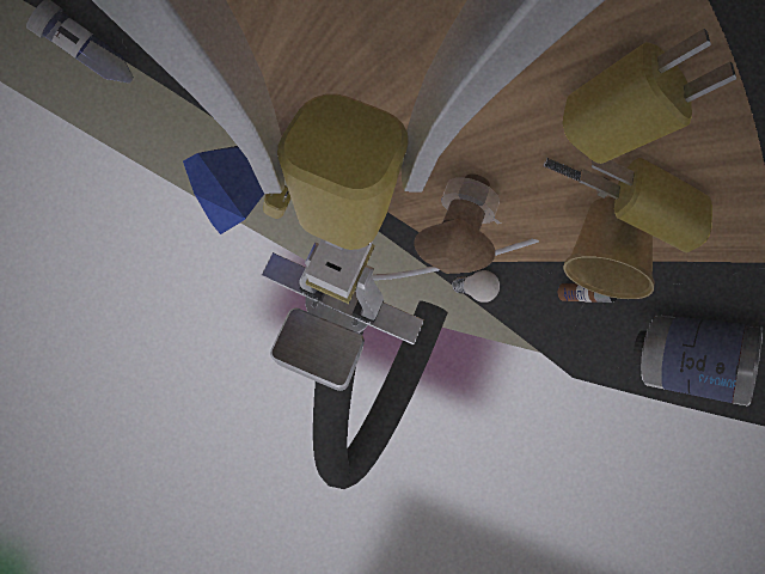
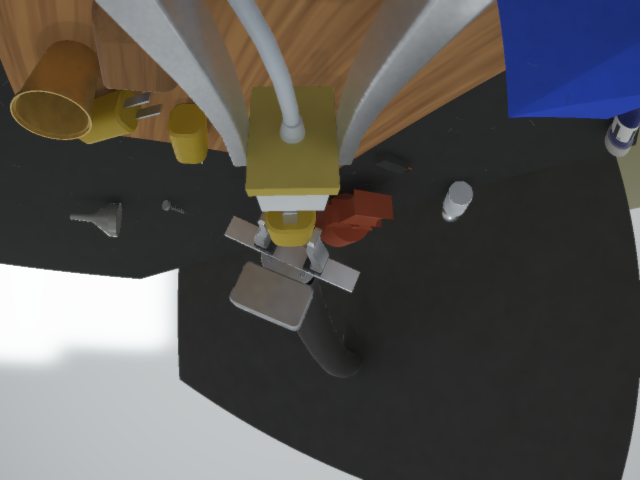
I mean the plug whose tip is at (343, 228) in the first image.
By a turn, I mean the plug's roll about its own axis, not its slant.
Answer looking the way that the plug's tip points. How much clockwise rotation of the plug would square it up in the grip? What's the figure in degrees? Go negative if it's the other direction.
-26
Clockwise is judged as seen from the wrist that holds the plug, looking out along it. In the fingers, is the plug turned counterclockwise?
no
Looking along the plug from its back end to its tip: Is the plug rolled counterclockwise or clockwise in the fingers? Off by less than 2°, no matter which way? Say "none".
clockwise
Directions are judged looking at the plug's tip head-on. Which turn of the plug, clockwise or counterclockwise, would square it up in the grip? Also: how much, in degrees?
clockwise, 26°
